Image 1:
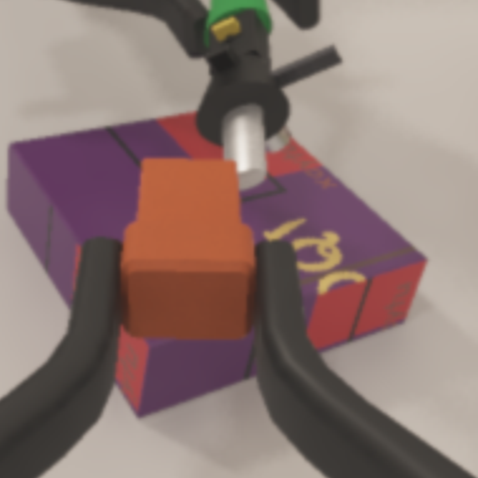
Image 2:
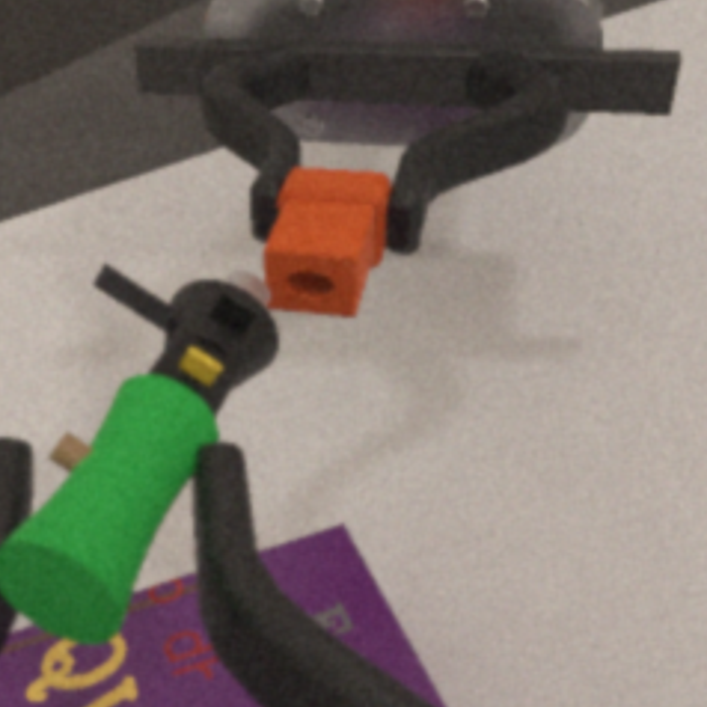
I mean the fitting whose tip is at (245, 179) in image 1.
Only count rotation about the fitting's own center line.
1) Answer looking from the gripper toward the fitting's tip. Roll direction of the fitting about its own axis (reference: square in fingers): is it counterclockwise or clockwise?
Clockwise
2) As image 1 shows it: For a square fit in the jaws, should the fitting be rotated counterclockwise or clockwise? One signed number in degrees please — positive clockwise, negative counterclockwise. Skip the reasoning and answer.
+25
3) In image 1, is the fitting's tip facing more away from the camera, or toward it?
Toward
